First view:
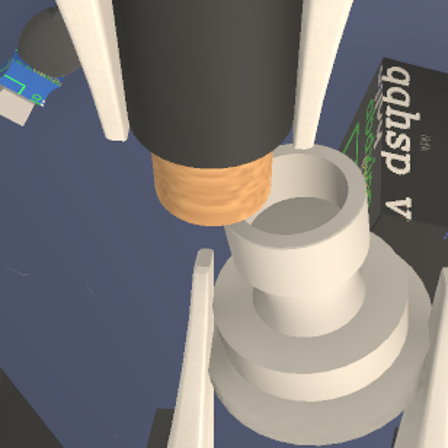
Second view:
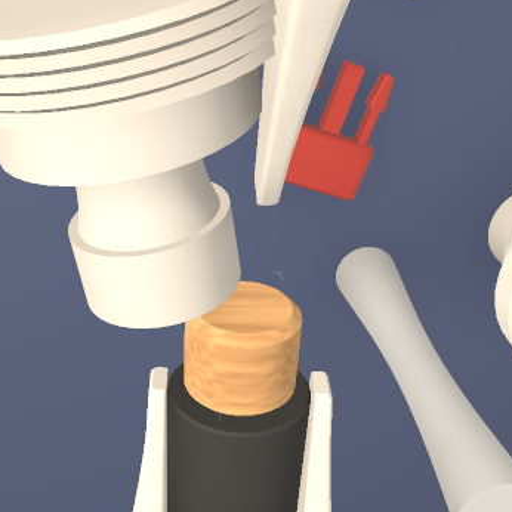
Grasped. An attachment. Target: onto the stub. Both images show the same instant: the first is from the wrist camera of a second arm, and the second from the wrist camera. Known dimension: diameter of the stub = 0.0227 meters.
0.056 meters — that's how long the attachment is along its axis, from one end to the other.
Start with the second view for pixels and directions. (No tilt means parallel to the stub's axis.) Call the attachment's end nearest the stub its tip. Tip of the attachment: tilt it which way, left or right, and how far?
10° to the left

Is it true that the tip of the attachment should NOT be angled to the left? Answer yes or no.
no

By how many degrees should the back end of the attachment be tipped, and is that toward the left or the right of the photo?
10°, toward the right.

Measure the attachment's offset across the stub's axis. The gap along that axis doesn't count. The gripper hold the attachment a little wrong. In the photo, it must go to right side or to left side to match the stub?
Right side

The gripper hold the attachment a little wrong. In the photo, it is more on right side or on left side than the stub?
Left side

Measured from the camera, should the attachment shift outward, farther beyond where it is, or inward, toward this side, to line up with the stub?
Inward

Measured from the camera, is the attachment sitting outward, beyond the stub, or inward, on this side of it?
Outward

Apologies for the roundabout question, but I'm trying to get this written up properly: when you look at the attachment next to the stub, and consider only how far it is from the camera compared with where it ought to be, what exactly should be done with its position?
Move it closer to the camera

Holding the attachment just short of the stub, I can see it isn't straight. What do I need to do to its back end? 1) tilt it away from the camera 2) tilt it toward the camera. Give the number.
1

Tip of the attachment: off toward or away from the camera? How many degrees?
Away, 2°

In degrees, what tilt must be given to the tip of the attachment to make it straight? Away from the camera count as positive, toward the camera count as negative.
-2°
